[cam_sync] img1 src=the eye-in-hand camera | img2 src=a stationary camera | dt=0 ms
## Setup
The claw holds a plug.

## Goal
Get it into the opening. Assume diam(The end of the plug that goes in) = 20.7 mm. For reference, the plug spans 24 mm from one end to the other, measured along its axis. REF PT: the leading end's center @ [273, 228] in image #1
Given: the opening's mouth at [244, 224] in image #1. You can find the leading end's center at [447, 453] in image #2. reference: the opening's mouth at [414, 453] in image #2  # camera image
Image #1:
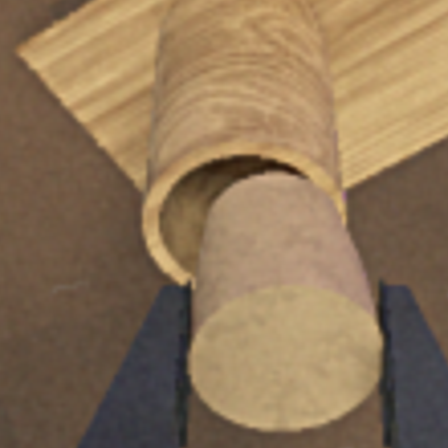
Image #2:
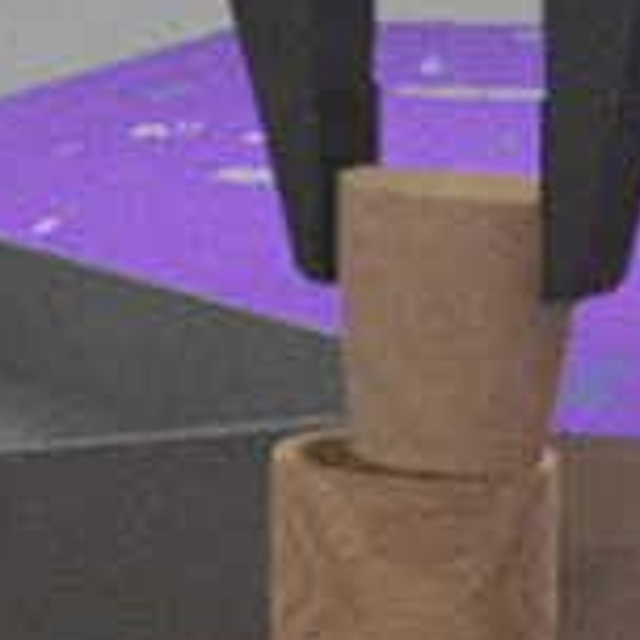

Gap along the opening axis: 0.5 mm
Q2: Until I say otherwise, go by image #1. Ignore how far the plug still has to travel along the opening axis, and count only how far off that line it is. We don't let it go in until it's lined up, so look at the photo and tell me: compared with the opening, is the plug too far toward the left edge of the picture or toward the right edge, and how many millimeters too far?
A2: Toward the right edge, 3.5 mm
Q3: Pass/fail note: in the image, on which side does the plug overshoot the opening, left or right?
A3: Right
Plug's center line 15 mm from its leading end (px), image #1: [281, 306]
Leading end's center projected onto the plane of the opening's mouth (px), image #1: [272, 225]
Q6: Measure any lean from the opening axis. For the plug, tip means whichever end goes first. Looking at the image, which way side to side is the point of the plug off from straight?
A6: Left
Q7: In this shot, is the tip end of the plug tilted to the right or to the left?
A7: It's tilted to the left.
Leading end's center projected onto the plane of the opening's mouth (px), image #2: [447, 459]
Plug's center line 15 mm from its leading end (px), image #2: [457, 286]
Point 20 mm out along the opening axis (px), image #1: [245, 332]
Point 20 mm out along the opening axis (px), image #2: [418, 232]
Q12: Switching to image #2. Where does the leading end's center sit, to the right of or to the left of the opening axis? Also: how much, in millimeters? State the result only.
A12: 2.9 mm right
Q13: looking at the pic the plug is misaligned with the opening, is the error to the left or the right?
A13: to the right
